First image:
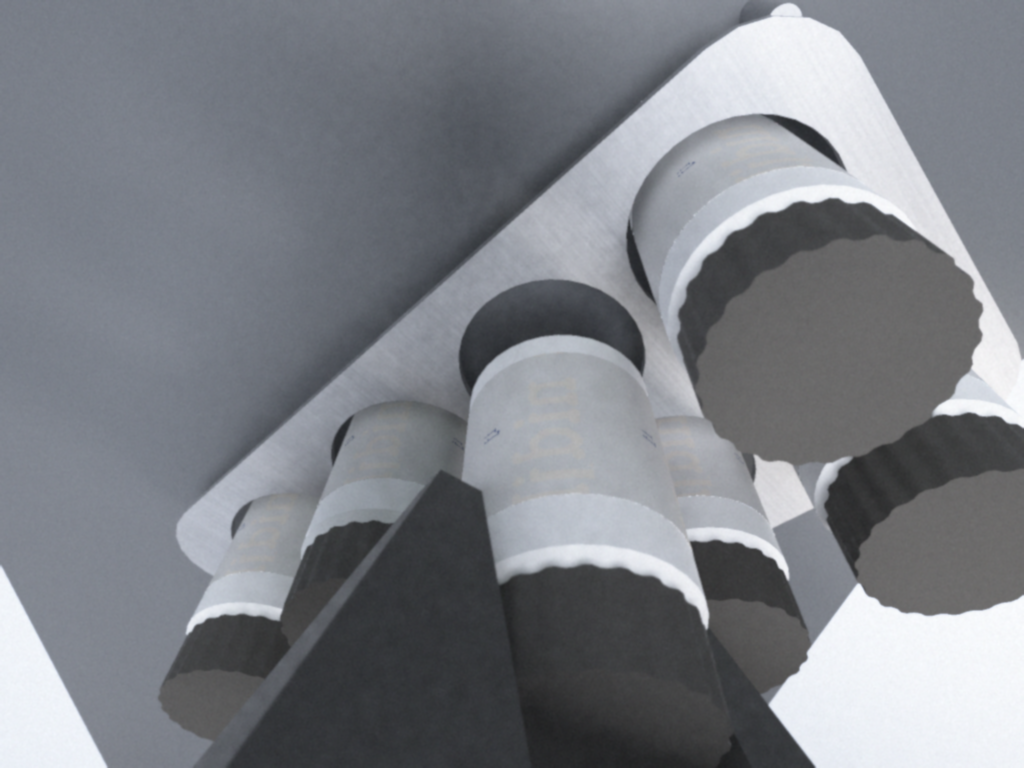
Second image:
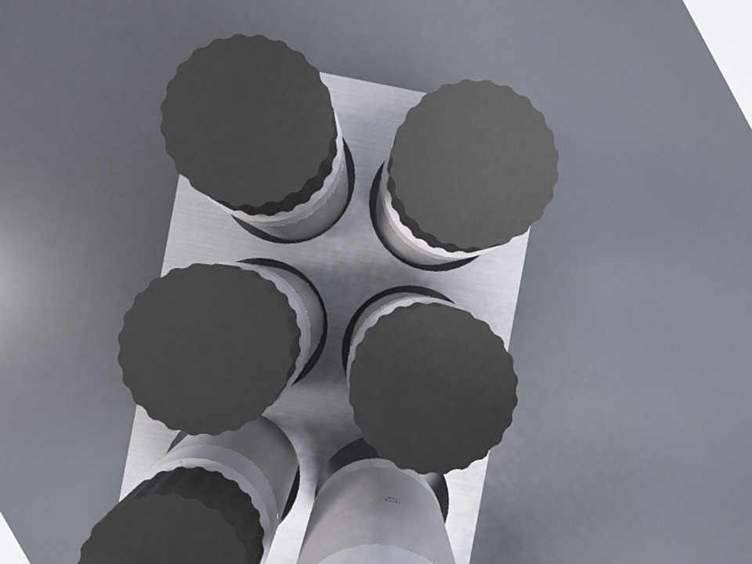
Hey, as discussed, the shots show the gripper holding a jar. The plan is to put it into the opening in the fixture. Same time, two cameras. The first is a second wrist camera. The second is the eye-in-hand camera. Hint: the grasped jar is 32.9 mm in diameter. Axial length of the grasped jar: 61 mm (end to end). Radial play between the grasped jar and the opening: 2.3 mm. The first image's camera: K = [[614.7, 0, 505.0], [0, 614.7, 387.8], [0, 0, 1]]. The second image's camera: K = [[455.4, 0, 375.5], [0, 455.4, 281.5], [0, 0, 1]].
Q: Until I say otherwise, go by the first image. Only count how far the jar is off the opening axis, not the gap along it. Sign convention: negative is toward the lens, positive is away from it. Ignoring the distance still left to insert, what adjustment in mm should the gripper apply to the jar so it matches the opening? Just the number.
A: -1.9
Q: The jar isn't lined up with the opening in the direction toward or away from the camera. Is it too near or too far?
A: Too far
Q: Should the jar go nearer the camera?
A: Yes
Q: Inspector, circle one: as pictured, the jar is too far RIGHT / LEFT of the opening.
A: Right
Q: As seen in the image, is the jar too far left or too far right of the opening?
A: Too far right
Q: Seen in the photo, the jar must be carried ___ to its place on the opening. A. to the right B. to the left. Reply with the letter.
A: B
